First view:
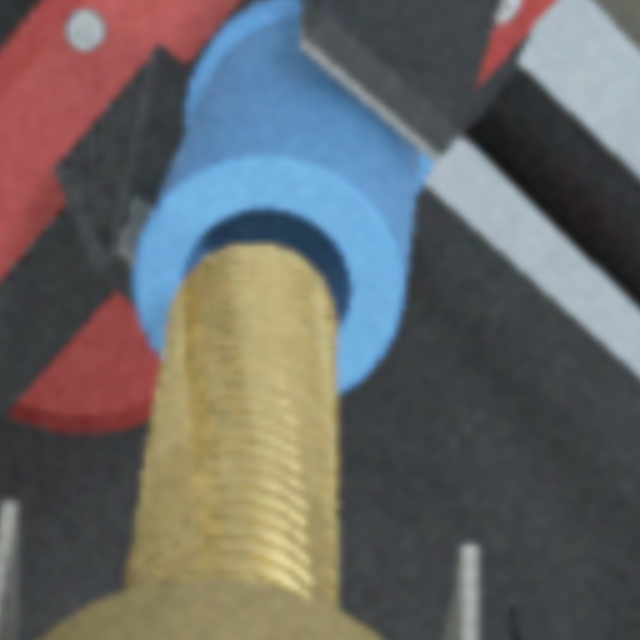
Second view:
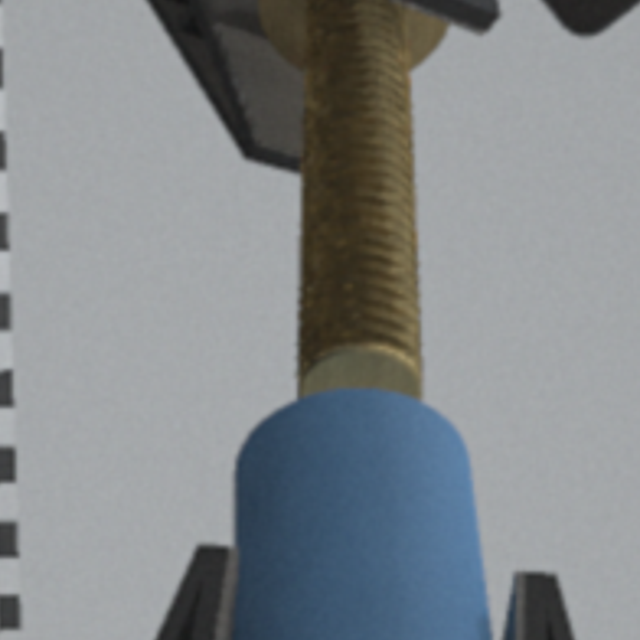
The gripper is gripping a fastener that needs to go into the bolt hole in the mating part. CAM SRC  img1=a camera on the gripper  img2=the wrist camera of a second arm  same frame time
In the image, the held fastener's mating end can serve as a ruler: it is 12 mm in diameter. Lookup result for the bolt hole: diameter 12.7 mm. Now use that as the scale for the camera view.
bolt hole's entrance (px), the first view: (266, 288)
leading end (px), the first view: (252, 319)
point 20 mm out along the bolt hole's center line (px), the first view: (239, 388)
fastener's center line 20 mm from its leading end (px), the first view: (243, 433)
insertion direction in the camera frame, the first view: [0.17, -0.39, 0.90]
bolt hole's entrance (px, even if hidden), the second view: (351, 471)
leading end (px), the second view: (359, 394)
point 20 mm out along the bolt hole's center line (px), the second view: (342, 320)
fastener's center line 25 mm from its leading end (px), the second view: (358, 215)
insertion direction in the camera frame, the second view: [0.01, 0.73, -0.68]
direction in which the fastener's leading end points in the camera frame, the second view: [-0.03, 0.77, -0.63]
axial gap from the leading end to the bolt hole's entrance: 10.9 mm
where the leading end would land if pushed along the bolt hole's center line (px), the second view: (365, 479)
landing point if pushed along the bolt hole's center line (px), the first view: (267, 268)
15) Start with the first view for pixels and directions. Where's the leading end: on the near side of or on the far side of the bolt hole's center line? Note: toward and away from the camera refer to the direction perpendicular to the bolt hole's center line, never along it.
near side
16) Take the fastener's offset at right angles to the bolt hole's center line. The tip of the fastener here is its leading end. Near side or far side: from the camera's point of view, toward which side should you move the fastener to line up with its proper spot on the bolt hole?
Far side
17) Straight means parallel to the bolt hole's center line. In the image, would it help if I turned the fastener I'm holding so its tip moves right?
Yes
